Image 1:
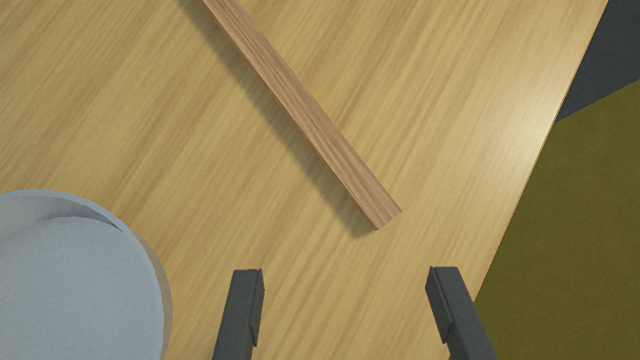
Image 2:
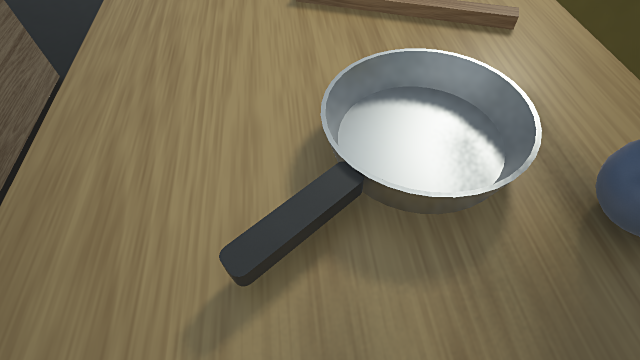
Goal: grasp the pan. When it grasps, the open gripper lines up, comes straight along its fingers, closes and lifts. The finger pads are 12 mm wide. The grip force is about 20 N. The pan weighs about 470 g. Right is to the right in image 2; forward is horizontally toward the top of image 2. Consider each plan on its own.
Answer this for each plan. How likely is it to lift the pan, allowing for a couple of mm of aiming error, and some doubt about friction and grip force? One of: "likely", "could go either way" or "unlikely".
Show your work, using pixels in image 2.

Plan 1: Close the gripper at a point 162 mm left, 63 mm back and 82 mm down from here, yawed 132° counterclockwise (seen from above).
Open fingertips: (323, 78) and (391, 85)
Their height above the table: 13 mm
Way in: a finger hits the pan at (407, 49).
Answer: unlikely

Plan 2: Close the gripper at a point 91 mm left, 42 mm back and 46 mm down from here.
Open fingertips: (416, 40) and (466, 15)
Their height above the table: 49 mm
Way in: clear.
Between the pads: nothing. They close 15 mm to the side of it.
Answer: unlikely
